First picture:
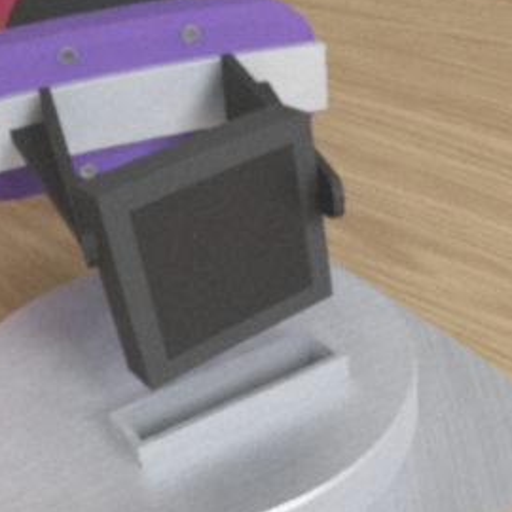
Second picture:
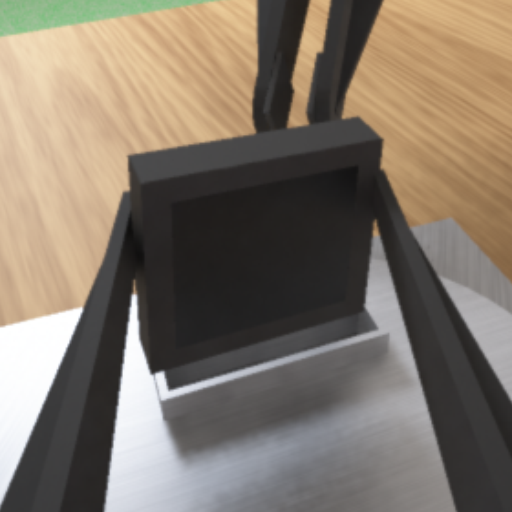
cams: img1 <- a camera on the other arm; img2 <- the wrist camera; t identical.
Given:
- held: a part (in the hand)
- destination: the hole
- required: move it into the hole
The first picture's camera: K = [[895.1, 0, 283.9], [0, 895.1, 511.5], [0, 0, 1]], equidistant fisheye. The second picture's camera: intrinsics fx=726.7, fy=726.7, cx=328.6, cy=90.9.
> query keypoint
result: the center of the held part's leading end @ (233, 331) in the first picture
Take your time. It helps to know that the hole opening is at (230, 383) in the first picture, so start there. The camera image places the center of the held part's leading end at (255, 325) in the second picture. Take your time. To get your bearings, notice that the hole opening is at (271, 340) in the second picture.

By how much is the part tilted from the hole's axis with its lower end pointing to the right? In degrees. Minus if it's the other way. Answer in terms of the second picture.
-3.0
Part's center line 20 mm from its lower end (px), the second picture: (258, 249)
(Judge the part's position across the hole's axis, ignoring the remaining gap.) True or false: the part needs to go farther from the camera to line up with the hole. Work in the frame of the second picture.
True
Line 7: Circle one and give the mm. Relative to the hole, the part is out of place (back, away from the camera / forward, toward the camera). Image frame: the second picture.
Forward, toward the camera, 5 mm
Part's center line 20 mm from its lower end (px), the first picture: (217, 251)
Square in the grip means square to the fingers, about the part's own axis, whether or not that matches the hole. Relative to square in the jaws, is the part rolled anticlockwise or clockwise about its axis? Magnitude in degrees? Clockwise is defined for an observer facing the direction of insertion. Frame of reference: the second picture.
18.4 degrees anticlockwise
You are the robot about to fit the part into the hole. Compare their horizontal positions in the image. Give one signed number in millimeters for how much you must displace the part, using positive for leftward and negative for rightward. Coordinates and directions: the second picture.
-3 mm
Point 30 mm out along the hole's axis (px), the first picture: (211, 261)
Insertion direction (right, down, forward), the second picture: [-0.01, 0.90, 0.44]
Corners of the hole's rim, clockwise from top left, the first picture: (119, 414), (308, 332), (336, 354), (141, 441)
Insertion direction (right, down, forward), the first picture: [0.09, 0.71, 0.70]
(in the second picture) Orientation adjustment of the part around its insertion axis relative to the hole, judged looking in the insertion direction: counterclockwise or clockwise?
clockwise
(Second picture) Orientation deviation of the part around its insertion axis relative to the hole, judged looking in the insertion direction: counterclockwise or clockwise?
counterclockwise
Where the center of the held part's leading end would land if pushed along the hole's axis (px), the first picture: (238, 367)
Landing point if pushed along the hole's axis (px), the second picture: (257, 358)
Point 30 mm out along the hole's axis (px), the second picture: (268, 232)
